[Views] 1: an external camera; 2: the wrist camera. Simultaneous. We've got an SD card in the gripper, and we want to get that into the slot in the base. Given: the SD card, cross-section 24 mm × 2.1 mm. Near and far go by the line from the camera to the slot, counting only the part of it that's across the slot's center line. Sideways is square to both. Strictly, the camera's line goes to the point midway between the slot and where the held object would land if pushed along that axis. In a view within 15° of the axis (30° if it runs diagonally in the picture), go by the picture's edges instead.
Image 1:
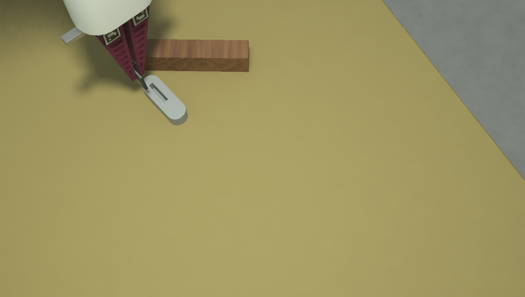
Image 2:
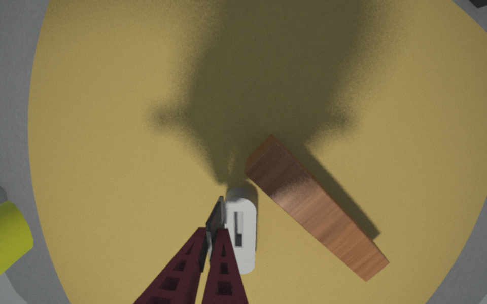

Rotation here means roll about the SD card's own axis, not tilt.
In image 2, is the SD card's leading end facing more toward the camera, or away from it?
Away
